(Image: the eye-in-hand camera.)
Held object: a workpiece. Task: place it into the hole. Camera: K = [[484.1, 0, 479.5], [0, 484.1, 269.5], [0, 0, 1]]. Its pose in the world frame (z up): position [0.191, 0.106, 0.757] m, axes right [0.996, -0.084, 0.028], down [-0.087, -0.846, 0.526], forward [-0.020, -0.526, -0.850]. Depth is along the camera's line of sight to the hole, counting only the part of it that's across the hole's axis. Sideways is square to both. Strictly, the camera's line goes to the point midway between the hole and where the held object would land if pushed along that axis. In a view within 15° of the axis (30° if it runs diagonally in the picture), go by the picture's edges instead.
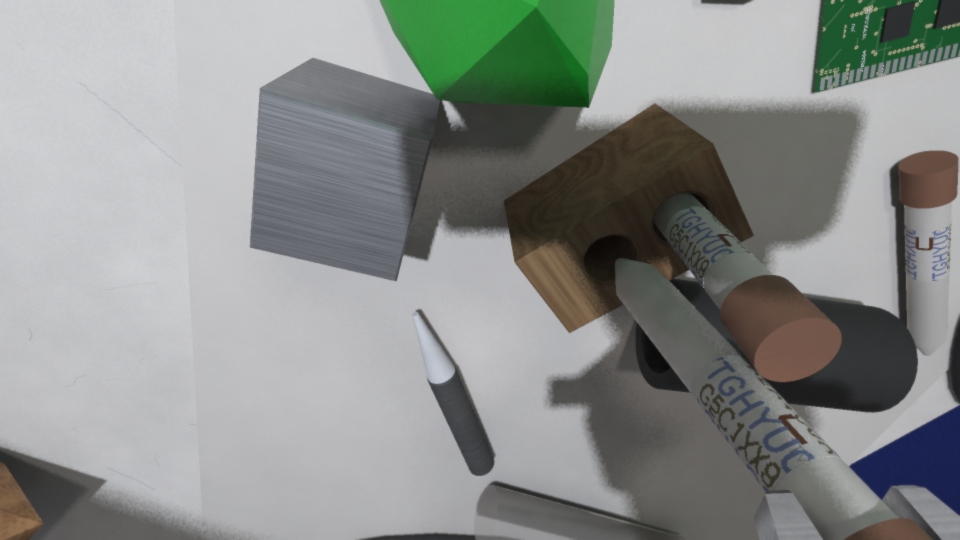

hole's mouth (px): [611, 260]
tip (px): [620, 262]
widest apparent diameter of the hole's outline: 55 px
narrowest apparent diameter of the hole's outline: 44 px
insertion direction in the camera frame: [-0.03, -0.53, 0.85]
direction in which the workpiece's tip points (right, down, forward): [-0.18, -0.51, 0.84]
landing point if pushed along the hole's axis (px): [619, 262]
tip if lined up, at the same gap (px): [611, 261]

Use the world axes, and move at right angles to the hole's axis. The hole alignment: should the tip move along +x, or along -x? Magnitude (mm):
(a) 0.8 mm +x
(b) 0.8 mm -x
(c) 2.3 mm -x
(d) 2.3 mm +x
c

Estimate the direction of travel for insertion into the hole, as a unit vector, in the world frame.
[0.00, 0.00, -1.00]

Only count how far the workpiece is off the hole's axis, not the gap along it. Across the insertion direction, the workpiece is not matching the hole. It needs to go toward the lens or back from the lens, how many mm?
Toward the lens, 1.6 mm.

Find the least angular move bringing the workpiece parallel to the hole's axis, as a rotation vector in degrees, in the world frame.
[0, -9, 0]

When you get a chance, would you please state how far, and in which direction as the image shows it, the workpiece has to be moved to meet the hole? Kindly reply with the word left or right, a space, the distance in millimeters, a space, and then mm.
left 1.8 mm

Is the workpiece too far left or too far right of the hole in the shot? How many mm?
Right, 1.8 mm

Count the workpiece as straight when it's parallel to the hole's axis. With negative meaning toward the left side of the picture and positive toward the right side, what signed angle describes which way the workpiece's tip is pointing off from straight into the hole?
-8°

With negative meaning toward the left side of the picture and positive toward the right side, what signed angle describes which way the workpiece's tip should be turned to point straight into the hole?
+8°
